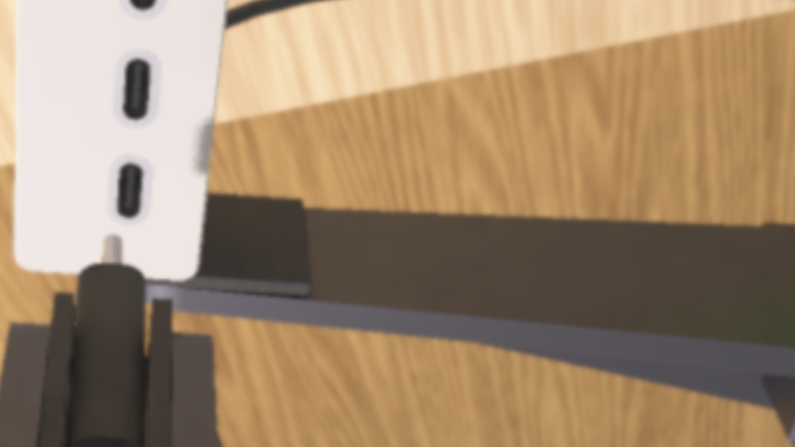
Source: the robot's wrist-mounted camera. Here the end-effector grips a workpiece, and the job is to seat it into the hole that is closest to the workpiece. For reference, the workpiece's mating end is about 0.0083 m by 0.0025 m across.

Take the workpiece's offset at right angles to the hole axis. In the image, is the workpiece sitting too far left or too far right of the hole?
Left
